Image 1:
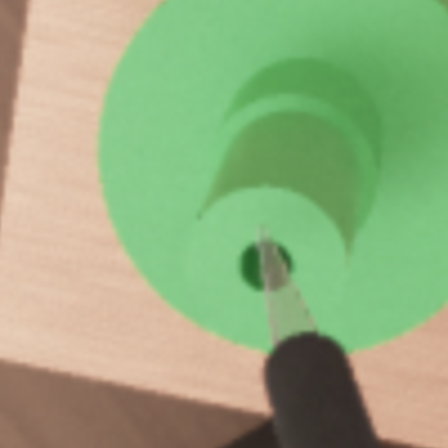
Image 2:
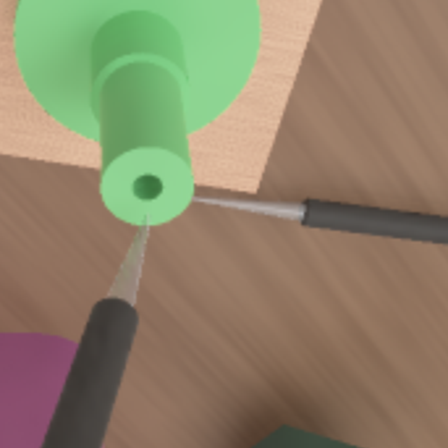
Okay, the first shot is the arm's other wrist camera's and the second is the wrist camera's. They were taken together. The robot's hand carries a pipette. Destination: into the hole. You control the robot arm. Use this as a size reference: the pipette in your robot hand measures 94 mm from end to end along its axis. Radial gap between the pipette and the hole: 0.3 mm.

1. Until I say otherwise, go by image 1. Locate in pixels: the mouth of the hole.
(265, 266)
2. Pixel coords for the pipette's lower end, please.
(261, 229)
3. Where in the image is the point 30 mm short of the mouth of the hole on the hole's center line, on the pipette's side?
(237, 362)
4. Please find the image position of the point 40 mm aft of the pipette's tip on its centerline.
(313, 394)
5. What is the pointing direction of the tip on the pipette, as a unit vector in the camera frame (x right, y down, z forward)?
[-0.14, -0.48, 0.87]
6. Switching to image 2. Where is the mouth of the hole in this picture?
(147, 187)
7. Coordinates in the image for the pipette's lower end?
(148, 215)
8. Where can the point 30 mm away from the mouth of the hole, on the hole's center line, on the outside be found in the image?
(155, 282)
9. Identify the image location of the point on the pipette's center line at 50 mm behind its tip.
(97, 369)
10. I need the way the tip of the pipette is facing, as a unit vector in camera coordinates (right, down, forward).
[0.21, -0.55, 0.81]
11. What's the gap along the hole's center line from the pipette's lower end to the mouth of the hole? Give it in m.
0.0025 m
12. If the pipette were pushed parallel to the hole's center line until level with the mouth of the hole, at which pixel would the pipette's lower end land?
(148, 208)
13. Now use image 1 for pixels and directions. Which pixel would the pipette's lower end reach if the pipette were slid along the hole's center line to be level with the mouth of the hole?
(263, 222)
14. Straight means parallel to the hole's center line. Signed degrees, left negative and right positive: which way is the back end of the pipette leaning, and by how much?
+13°
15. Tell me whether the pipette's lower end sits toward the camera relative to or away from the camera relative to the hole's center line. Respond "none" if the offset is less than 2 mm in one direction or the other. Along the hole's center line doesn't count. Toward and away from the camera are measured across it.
toward
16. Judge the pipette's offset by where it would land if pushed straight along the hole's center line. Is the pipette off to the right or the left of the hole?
It's off to the left.
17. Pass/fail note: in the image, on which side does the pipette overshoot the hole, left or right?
Left
